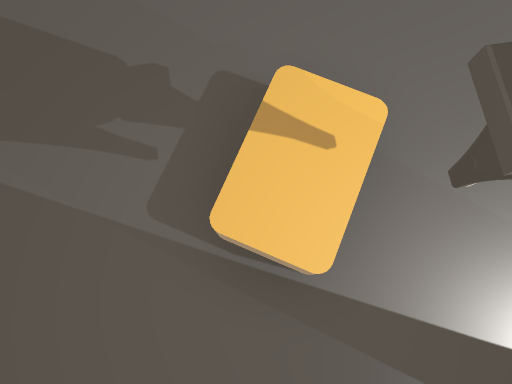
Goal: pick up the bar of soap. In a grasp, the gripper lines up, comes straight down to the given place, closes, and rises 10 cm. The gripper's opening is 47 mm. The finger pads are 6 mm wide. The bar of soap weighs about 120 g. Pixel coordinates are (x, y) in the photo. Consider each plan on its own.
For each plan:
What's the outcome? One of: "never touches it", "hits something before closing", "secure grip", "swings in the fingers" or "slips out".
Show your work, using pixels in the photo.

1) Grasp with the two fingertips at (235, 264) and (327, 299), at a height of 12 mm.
Way in: clear.
Between the pads: nothing. They close 5 mm to the side of it.
Answer: never touches it

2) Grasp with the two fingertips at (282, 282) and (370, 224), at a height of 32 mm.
Way in: clear.
Between the pads: nothing. They close 5 mm short of it.
Answer: never touches it
